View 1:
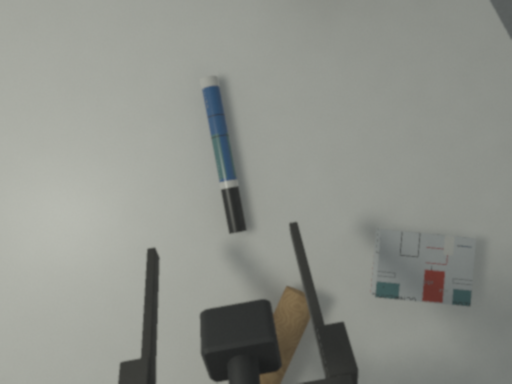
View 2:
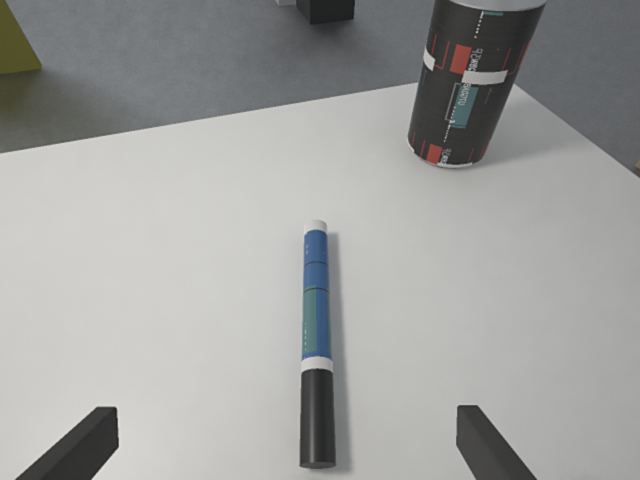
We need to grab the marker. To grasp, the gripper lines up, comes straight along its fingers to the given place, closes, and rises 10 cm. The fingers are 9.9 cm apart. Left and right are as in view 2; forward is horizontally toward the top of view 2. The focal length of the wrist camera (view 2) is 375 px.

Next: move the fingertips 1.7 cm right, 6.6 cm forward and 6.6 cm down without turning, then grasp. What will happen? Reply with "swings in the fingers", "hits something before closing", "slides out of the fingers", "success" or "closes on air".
success

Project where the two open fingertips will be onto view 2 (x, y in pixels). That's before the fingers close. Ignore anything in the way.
(242, 325) and (424, 324)

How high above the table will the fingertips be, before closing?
1.1 cm

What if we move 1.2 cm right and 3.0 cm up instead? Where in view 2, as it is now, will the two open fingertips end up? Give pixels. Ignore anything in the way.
(120, 389) and (541, 387)

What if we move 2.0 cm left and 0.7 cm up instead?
(40, 418) and (388, 416)
